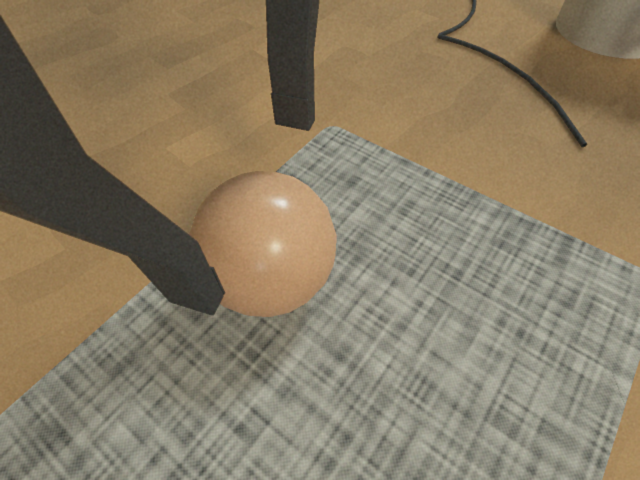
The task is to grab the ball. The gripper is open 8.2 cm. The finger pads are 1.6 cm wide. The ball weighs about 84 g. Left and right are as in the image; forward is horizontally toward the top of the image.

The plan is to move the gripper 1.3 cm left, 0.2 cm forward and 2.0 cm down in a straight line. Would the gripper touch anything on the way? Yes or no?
No
